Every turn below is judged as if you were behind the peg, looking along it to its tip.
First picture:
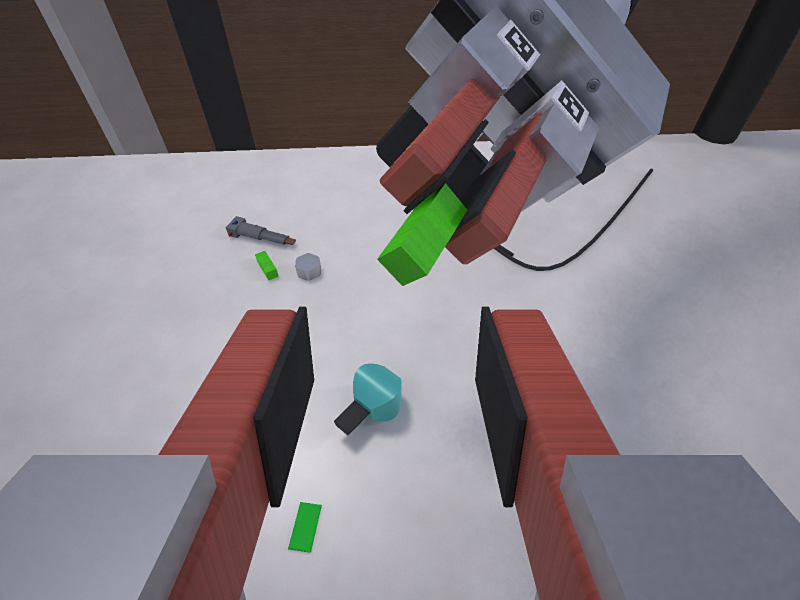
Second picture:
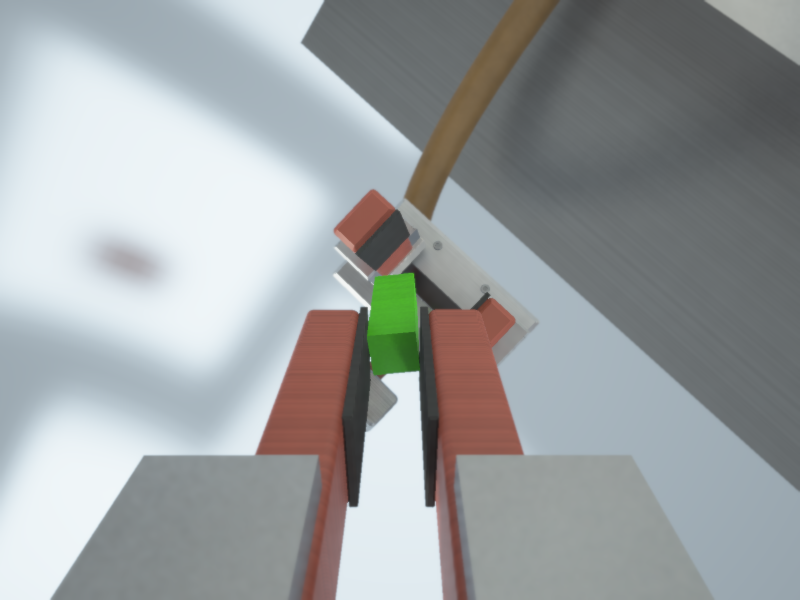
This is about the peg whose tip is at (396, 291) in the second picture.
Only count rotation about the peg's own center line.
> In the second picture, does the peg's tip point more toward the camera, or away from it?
Away
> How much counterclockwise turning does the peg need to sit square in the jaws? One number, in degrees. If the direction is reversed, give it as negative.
-6.4
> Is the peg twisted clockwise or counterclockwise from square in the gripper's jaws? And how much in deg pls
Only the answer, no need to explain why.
Counterclockwise, 6.4 deg
